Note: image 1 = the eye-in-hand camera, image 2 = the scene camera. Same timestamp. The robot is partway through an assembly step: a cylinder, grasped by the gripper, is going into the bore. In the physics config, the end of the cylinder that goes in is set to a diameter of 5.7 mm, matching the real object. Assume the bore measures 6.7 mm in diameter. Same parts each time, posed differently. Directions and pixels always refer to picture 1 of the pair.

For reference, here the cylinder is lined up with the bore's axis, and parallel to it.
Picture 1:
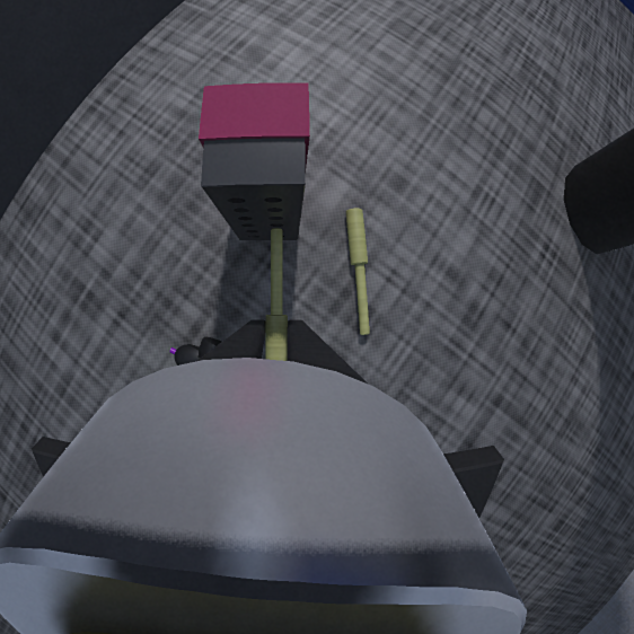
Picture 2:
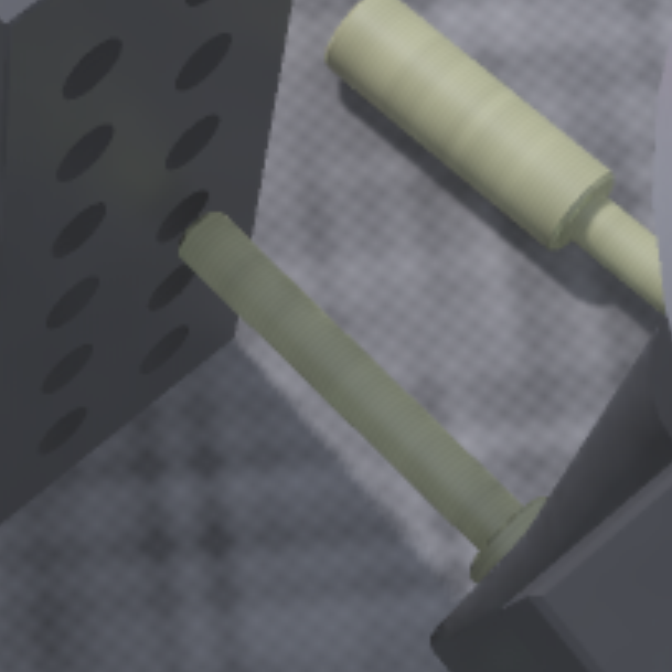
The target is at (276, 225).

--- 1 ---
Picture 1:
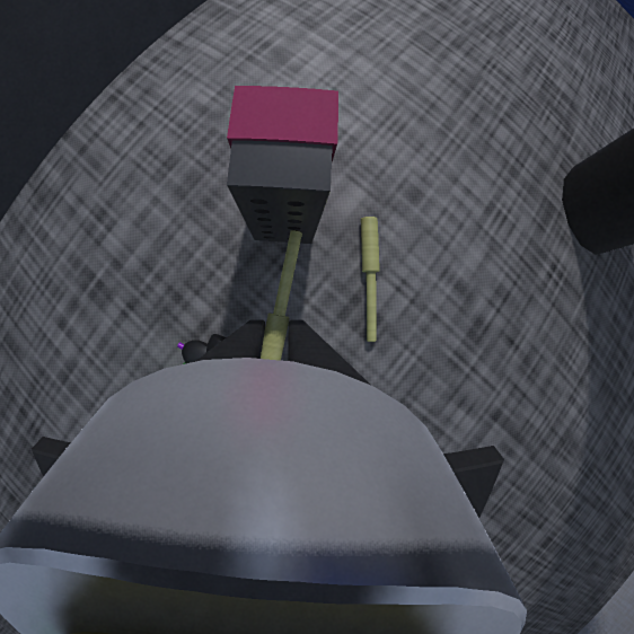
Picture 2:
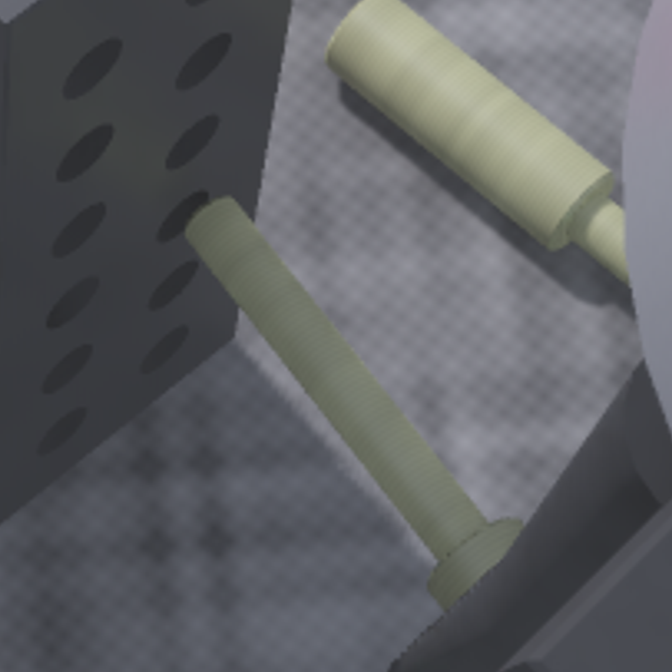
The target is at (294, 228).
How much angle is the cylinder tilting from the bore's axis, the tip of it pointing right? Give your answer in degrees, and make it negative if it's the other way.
8
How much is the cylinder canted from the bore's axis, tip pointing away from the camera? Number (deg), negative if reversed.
0
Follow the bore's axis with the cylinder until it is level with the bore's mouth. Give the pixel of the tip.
(296, 227)
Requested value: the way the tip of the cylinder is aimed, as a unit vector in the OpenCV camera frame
[0.20, -0.98, 0.08]

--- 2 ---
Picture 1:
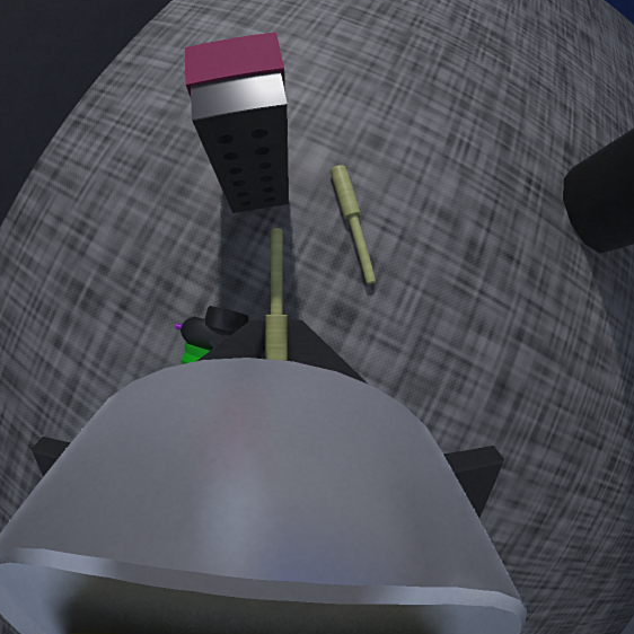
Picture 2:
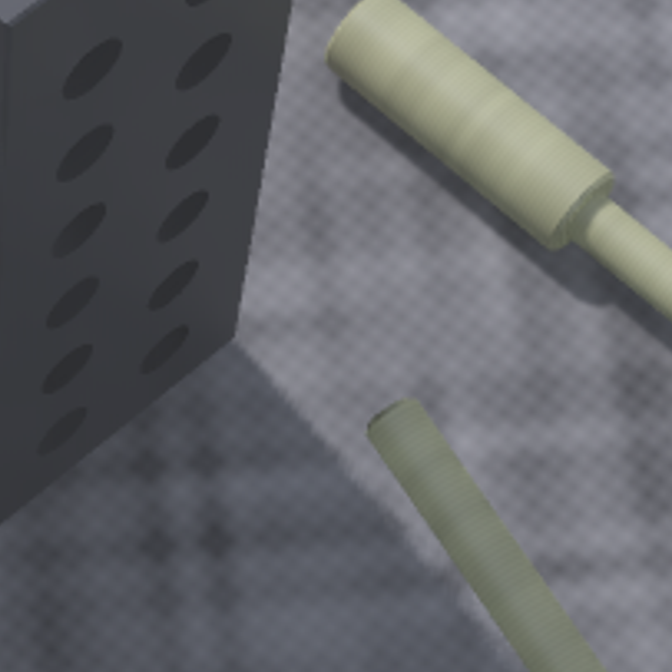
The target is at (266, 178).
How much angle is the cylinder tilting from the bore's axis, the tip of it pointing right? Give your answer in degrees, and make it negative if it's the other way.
9
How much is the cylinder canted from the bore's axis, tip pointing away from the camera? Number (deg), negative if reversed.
-6
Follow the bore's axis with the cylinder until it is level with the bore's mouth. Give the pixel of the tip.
(269, 180)
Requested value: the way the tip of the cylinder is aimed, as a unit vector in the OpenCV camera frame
[0.00, -1.00, 0.07]

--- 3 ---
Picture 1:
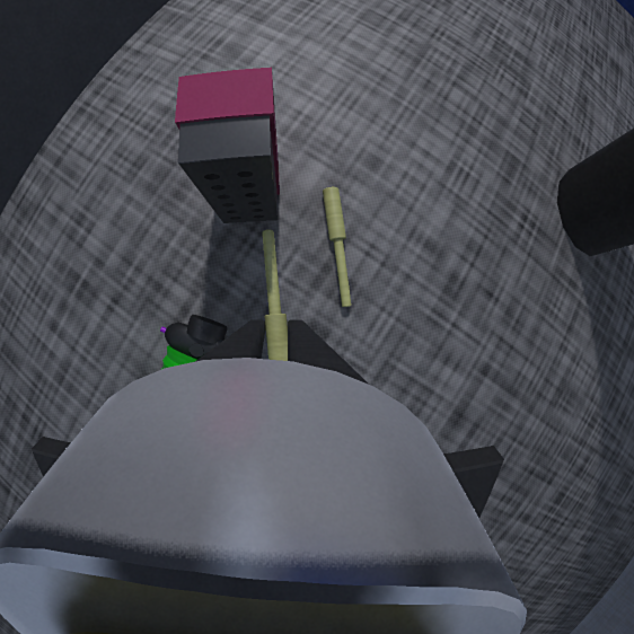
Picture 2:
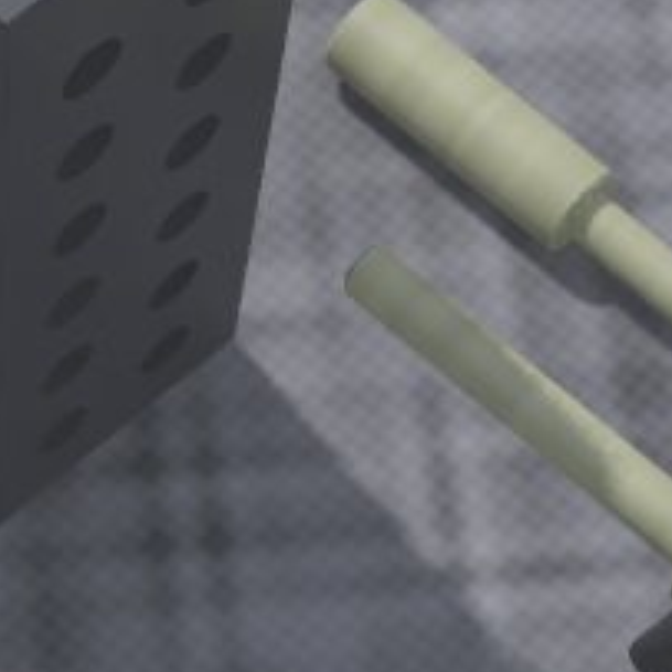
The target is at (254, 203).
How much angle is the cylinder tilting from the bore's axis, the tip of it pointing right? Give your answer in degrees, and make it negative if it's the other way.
-2
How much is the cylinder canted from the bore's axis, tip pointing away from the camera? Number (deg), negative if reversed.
4
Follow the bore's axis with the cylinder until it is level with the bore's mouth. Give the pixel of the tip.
(266, 199)
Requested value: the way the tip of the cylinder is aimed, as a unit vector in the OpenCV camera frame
[-0.10, -0.98, 0.15]

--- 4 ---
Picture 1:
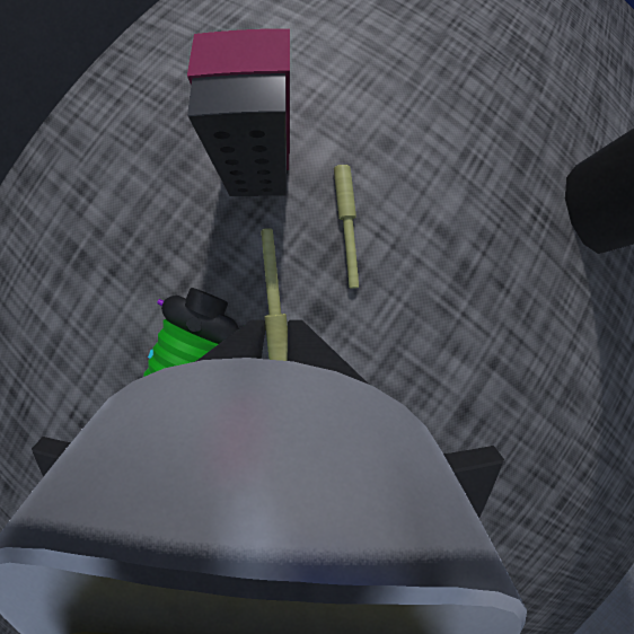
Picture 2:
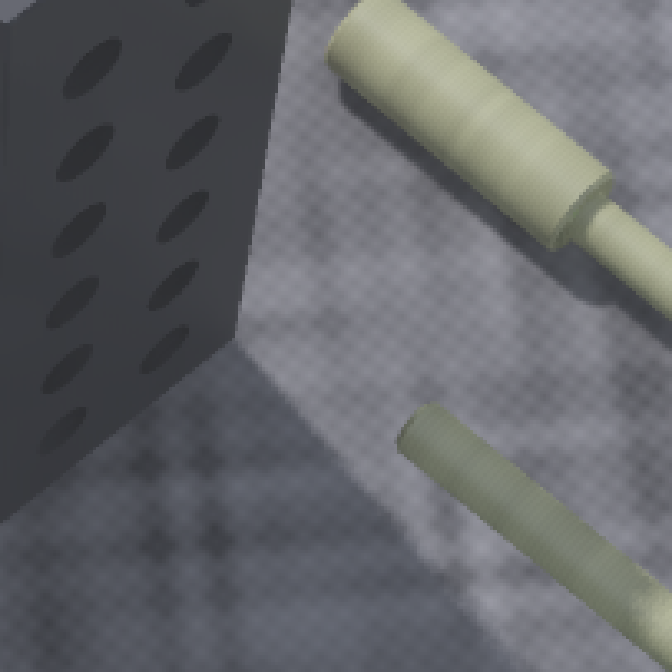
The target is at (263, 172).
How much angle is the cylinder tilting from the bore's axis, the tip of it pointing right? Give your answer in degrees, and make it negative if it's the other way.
-6
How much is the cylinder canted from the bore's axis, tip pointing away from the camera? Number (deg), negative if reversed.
0
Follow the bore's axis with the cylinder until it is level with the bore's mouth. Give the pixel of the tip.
(267, 173)
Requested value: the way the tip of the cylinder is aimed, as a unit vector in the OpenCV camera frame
[-0.10, -0.99, 0.06]

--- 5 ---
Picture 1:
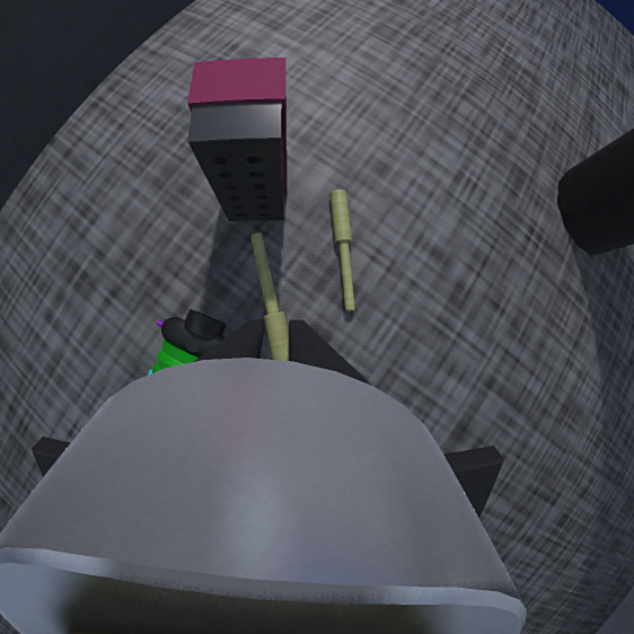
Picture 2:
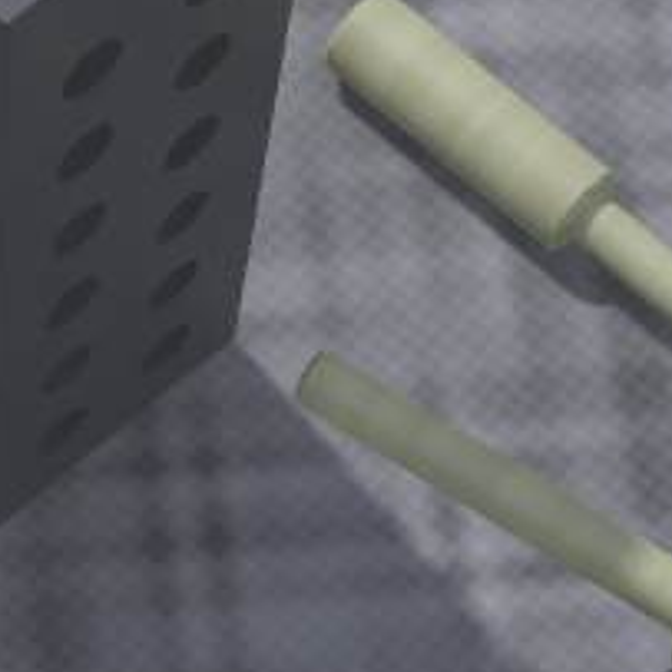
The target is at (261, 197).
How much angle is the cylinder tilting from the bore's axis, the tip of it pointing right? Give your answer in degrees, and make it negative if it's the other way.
-13
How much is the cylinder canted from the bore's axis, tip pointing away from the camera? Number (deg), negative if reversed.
4
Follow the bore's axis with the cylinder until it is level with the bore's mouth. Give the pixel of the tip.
(256, 197)
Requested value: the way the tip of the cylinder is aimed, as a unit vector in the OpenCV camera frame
[-0.22, -0.96, 0.19]
